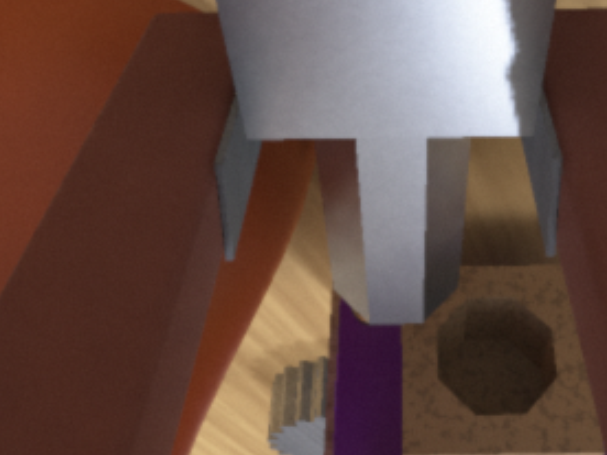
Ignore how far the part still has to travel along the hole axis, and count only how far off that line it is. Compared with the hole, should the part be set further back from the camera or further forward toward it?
Further forward

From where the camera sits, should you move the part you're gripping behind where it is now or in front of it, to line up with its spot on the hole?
In front

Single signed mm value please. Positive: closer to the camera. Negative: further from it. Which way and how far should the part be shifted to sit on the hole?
4

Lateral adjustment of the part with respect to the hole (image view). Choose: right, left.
Right

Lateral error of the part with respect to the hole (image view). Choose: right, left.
Left

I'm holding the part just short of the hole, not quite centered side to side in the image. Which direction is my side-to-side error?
Leftward.
